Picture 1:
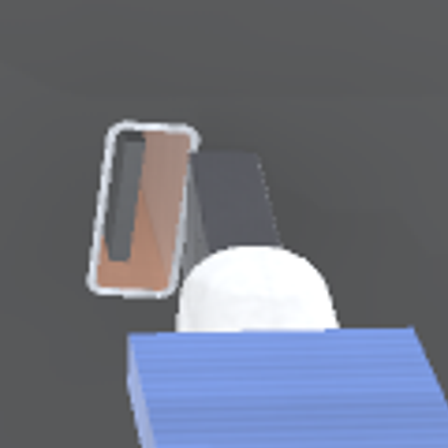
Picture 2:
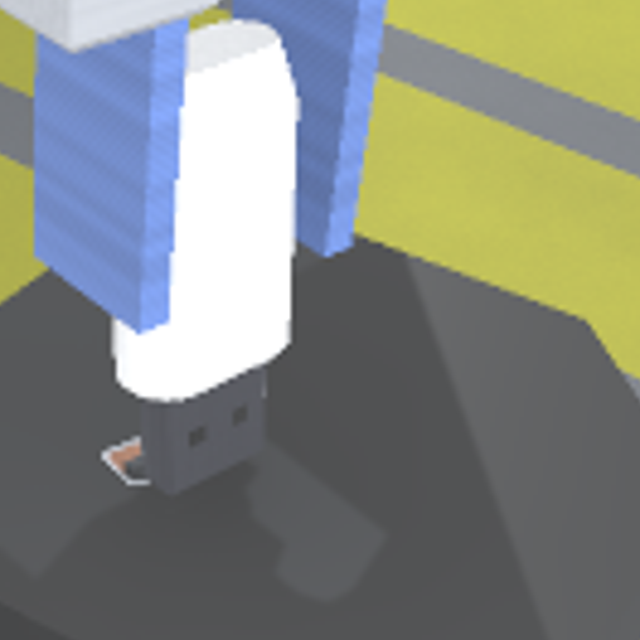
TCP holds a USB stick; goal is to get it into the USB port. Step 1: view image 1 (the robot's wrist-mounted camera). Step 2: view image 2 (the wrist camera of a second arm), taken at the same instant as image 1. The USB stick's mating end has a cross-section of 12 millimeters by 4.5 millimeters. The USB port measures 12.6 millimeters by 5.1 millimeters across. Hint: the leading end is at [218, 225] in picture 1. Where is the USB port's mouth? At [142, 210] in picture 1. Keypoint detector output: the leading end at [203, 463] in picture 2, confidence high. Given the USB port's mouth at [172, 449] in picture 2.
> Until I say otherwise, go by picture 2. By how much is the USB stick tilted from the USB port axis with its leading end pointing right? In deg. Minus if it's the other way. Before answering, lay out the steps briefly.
Leading end at [203, 463]
30 mm back along its center line: [203, 181]
If it were straight, that would be at [228, 188]
The difference has a component of 25.0 px left
At about 11.68 px/mm, that's 25.0 / 11.68 = 2.1 mm
Its tail end leans asin(2.1 / 30) = 4° that way, so its leading end points right
Answer: 4
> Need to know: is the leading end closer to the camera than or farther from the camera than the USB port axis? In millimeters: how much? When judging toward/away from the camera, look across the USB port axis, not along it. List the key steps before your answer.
Picture 2: leading end at [203, 463], USB port at [172, 449]
Picture 1: leading end at [218, 225], USB port at [142, 210]
Let g be the gap along the axis, d the offset away from picture 2's camera, and s the offset to the right in picture 2
s ≈ 3.2 mm
In picture 2 it looks -1.2 mm out along the axis: 0.79 g + 0.62 d - 0.01 s = -1.2
In picture 1 it looks 1.9 mm out along the axis: 0.63 g - 0.65 d - 0.42 s = 1.9
Solving: g = 1.4 mm, d = -3.6 mm
Answer: closer, 3.6 mm
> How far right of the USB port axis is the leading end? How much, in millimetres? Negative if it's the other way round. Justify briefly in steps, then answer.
Leading end at [203, 463], USB port at [172, 449]
Gap along the axis ≈ 1.4 mm
Pushed straight in, it lands at [202, 474]
Its miss has a component of 32.0 px right
Scale that way ≈ 10.15 px/mm
Offset = 32.0 / 10.15 = 3.2 mm
Answer: 3.2
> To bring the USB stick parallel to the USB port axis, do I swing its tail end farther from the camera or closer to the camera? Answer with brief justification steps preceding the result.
If it were straight, the USB stick would be seen about 52° from end-on
It's seen about 54° from end-on
Its tail end leans 54 - 52 = 2° farther from the camera, so its leading end points closer to the camera
Answer: closer
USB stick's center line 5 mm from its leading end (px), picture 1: [230, 278]
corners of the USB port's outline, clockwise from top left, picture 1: [116, 128], [192, 132], [168, 291], [94, 287]
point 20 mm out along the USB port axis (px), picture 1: [206, 445]
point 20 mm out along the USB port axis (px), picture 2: [185, 276]
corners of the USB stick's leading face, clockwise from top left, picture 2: [141, 477], [235, 430], [265, 450], [170, 498]
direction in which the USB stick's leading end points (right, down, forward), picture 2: [0.03, 0.76, 0.65]
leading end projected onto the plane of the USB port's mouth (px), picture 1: [214, 211]
